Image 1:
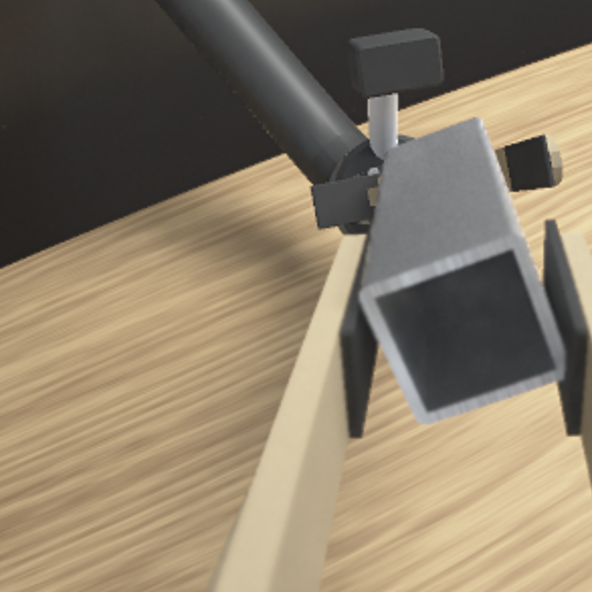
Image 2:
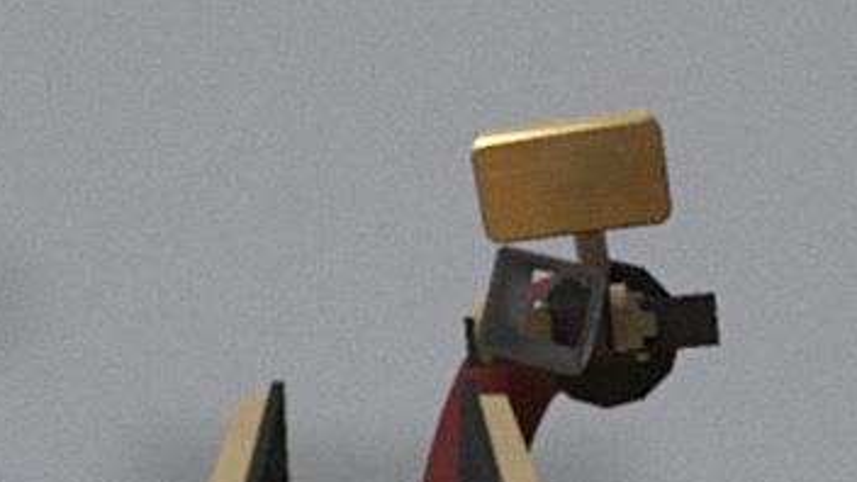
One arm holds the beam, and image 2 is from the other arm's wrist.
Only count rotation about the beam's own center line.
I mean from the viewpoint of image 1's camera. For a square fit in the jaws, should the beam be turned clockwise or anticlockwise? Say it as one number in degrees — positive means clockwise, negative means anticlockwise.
19.6
